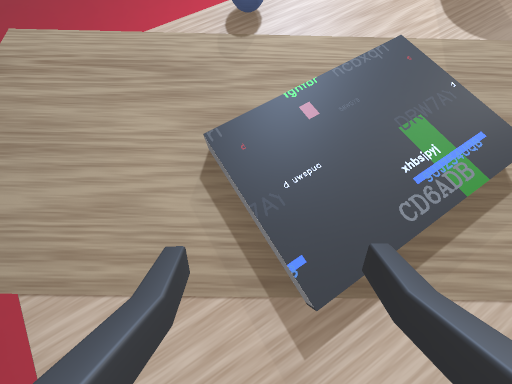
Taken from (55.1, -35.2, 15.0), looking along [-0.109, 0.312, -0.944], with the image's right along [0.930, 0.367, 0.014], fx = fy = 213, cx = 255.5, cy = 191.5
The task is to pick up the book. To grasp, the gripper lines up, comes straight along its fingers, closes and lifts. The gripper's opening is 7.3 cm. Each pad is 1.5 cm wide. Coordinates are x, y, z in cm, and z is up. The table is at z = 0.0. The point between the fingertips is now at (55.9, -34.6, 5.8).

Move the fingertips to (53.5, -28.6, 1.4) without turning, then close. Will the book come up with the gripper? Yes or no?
No
